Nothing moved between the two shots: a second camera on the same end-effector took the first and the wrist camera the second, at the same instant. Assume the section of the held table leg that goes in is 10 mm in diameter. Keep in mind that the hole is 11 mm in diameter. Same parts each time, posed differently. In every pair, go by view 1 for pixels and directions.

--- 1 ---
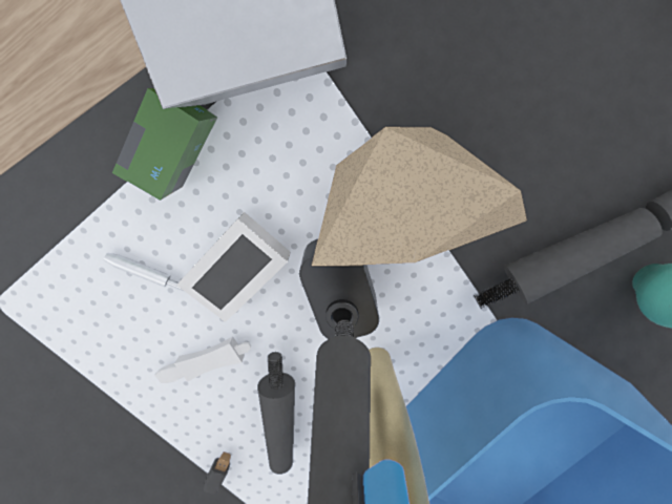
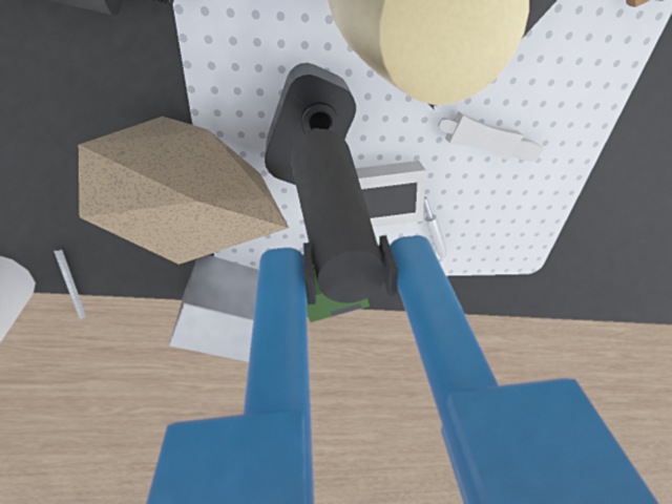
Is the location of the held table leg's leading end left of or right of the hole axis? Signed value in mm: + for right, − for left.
+1
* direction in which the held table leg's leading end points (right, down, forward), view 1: [0.03, -0.42, 0.91]

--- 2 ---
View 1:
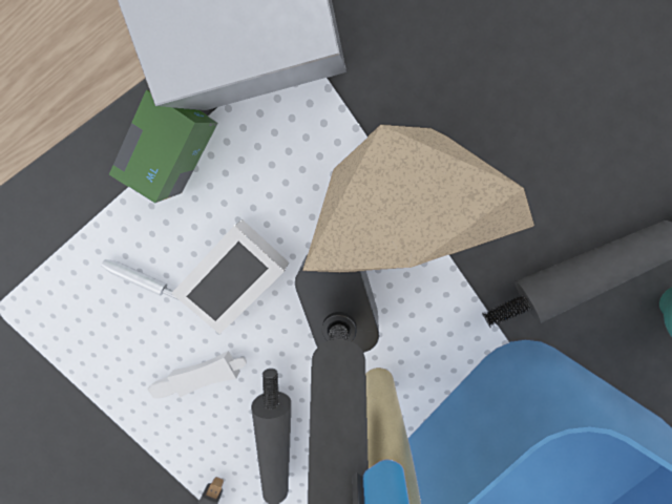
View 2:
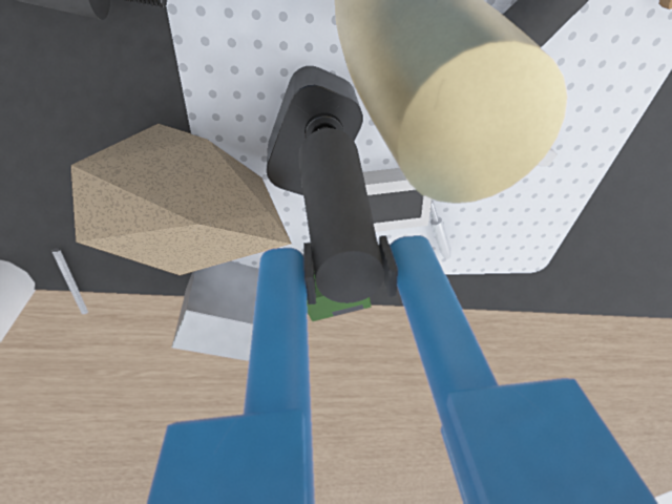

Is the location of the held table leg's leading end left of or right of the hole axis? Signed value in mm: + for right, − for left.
0
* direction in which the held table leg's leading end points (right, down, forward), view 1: [0.00, -0.39, 0.92]

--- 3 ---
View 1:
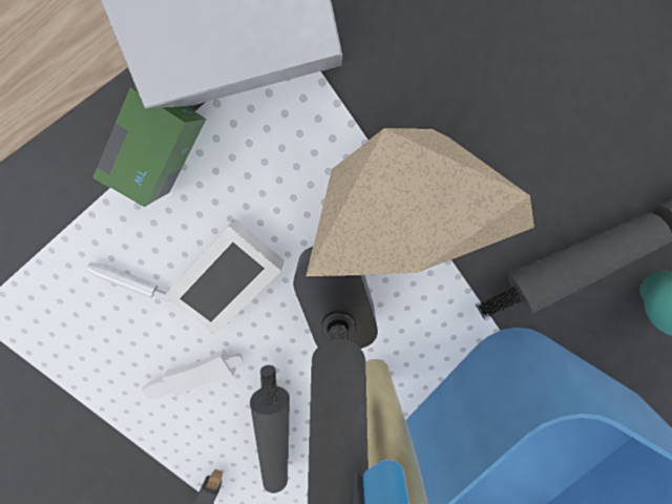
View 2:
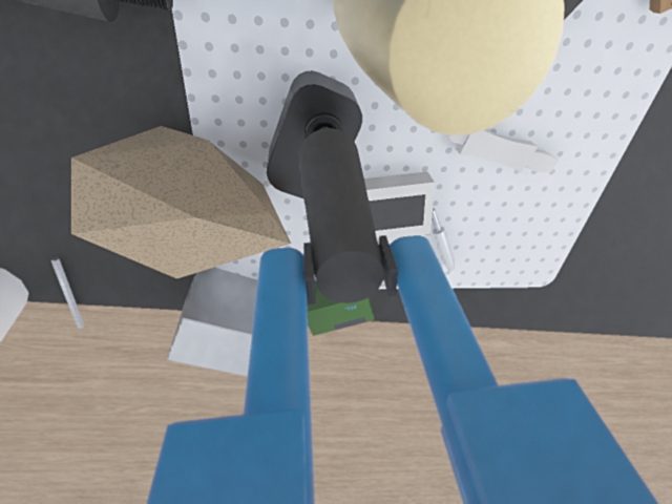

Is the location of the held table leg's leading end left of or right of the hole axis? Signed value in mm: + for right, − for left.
0
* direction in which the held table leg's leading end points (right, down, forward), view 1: [0.00, -0.39, 0.92]

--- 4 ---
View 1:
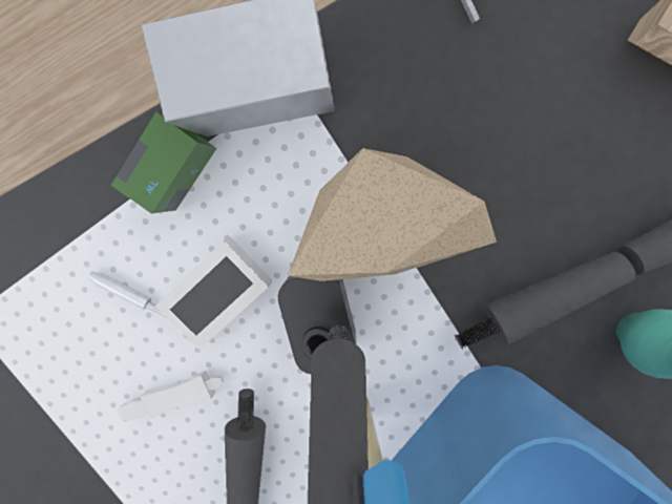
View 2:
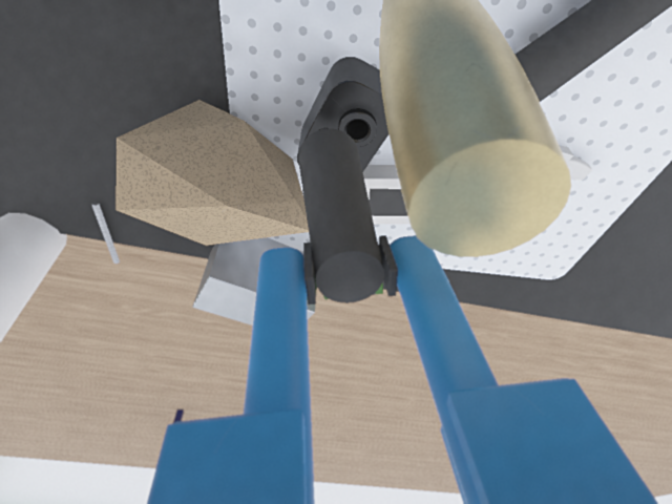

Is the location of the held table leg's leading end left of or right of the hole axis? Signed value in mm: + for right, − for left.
+10
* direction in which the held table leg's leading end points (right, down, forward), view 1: [0.00, -0.39, 0.92]
